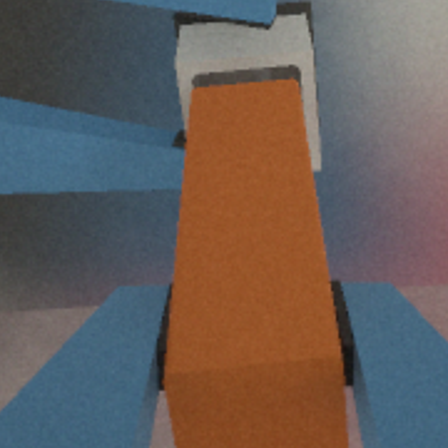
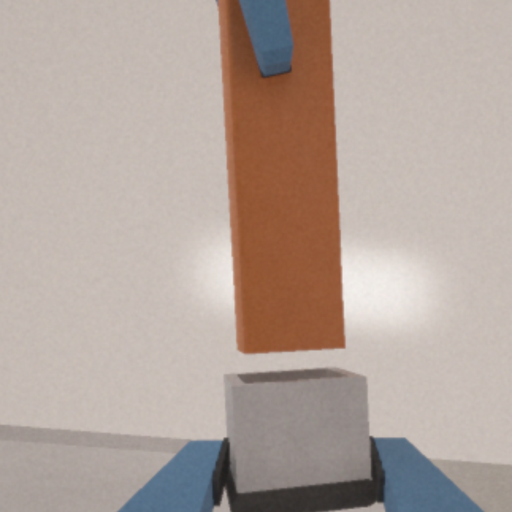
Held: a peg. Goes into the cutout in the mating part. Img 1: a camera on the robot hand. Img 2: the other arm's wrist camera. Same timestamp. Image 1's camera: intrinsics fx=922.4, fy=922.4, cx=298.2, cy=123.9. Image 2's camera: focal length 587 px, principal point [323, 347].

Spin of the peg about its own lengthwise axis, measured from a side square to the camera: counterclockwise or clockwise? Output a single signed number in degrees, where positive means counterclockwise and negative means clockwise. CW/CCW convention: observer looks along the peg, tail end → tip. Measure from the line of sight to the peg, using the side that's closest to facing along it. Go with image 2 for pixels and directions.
9
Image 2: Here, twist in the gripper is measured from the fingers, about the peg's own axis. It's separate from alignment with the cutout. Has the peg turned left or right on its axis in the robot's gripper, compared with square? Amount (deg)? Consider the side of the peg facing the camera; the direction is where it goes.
5° right
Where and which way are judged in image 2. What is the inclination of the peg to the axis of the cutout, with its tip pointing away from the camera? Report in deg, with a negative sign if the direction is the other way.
0
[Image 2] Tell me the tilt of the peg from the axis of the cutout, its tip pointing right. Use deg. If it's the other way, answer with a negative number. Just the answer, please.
0
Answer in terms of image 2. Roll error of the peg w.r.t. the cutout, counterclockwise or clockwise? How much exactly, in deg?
0°
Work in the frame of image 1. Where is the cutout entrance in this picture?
[250, 118]
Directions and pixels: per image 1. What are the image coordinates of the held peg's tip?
[249, 131]
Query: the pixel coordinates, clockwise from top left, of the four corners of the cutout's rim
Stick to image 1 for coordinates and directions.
[190, 74], [300, 64], [307, 159], [203, 169]
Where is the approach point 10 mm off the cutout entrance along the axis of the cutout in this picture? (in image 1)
[251, 140]
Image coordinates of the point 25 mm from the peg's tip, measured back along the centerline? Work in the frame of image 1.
[251, 196]
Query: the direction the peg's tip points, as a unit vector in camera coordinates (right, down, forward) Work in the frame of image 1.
[-0.06, -0.45, 0.89]
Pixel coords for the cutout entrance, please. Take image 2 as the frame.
[289, 375]
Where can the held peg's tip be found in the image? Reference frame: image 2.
[288, 349]
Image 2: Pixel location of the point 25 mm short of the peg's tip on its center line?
[282, 235]
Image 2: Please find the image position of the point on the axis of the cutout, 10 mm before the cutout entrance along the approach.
[287, 330]
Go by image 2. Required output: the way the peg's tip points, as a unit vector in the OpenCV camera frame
[0.05, 1.00, 0.05]
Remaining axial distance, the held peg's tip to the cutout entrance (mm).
5.9 mm
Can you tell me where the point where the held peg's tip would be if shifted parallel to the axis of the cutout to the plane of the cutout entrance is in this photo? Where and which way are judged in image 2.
[289, 375]
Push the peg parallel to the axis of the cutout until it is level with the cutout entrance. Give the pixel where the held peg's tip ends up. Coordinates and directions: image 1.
[249, 118]
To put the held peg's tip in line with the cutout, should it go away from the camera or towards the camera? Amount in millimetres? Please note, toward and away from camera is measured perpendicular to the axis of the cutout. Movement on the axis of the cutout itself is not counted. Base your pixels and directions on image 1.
0.0 mm
